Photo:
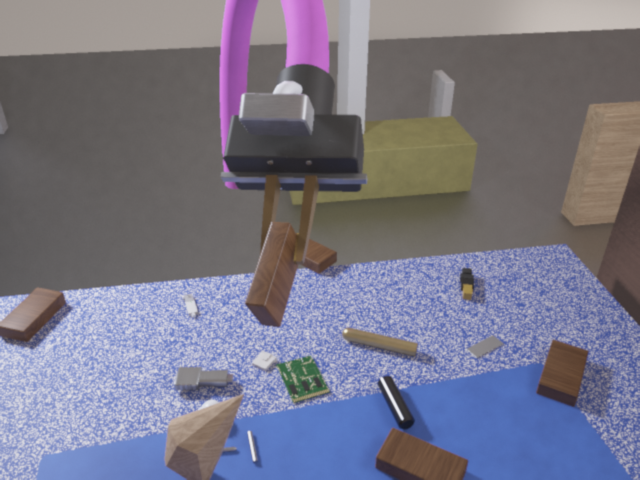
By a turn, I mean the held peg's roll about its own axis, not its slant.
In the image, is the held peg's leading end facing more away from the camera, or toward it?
Toward
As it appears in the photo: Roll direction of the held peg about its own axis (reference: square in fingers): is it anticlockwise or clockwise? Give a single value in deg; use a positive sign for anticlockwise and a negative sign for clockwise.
8
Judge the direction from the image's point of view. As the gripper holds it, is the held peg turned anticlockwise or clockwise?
Anticlockwise
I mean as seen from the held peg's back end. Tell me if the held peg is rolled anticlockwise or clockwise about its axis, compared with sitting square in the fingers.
Clockwise
